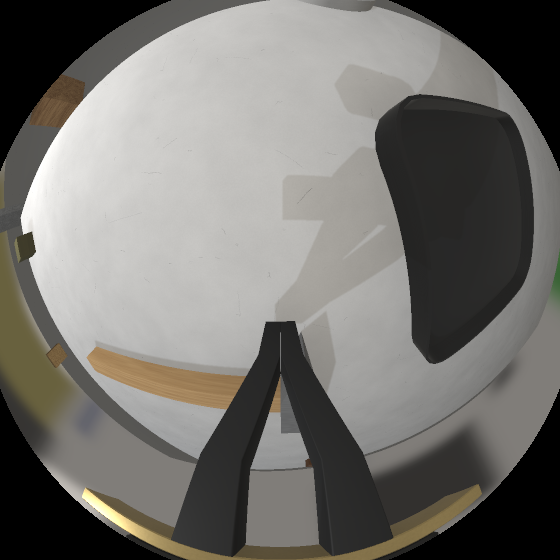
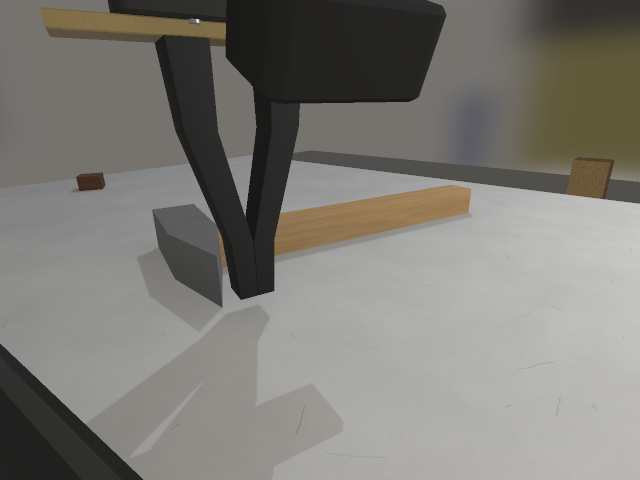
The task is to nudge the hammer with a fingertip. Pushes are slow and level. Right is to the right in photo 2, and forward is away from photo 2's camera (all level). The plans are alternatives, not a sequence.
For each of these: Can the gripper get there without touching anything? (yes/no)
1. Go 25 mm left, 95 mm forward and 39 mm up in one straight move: yes
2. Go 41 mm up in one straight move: yes
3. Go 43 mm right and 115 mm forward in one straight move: no
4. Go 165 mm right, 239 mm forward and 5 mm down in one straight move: no
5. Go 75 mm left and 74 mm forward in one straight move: no
